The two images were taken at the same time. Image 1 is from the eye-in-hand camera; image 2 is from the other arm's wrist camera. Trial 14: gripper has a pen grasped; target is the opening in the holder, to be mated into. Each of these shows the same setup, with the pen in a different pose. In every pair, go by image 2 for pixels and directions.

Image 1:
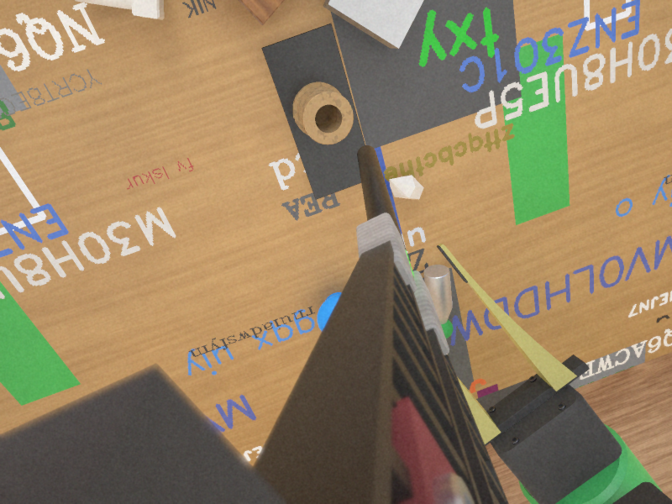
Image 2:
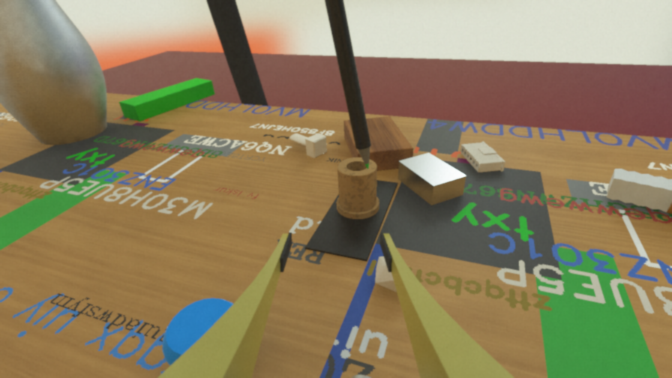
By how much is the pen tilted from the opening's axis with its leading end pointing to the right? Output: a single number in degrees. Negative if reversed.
10.1

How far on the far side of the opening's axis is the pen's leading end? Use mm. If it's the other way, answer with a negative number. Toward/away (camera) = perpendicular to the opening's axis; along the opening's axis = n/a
-21.1
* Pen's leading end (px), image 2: [367, 168]

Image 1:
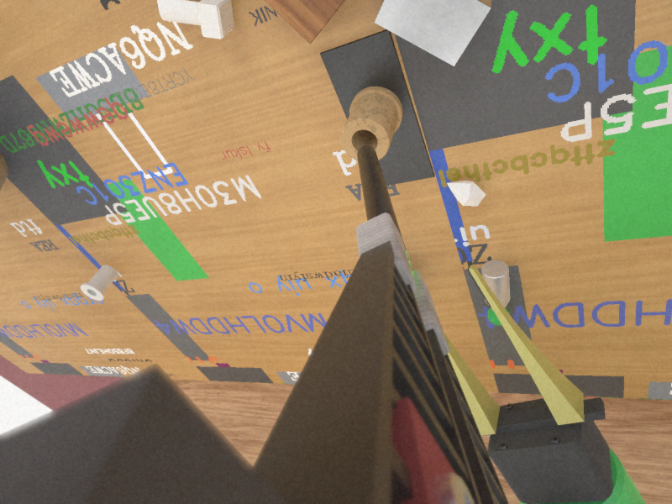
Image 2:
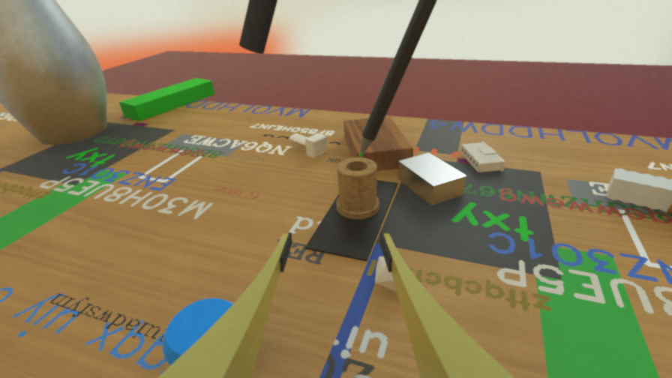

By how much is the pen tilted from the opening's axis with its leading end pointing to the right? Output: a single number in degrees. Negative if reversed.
-23.1

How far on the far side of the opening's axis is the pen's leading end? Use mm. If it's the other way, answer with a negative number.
-0.2
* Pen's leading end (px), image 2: [359, 157]

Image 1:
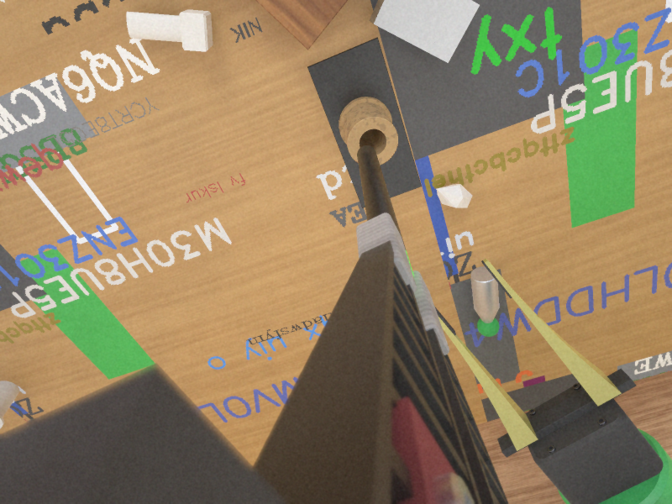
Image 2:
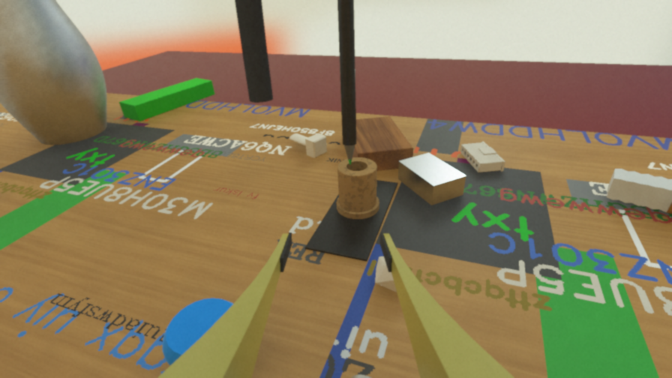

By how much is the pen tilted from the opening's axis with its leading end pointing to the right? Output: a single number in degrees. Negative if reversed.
-0.2

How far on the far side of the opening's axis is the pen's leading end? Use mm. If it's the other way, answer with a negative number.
1.0
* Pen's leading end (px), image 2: [350, 164]

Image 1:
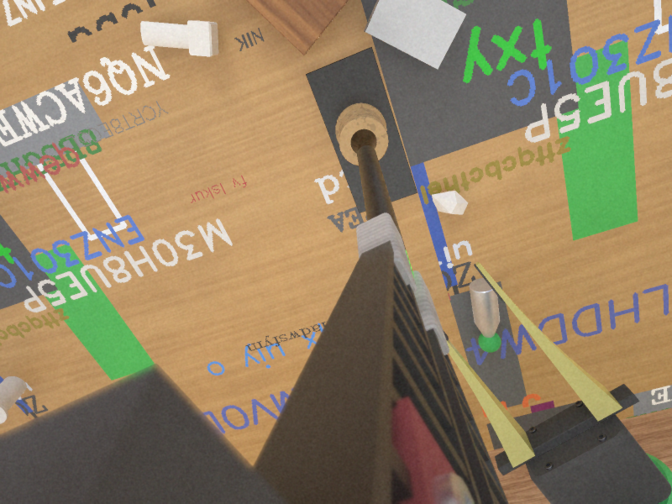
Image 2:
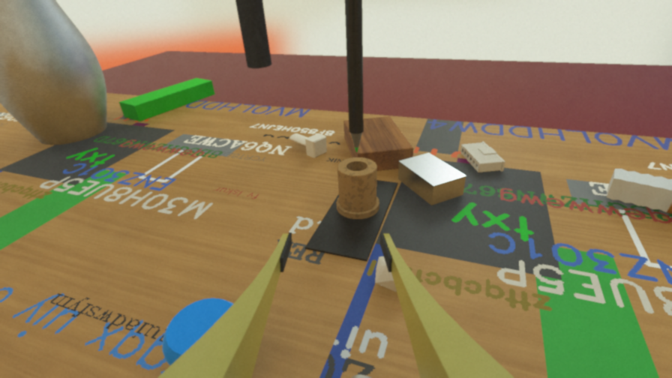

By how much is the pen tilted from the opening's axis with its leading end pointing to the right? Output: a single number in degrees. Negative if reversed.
0.0

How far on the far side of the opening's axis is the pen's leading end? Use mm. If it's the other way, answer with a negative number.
0.0
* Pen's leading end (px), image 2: [356, 151]
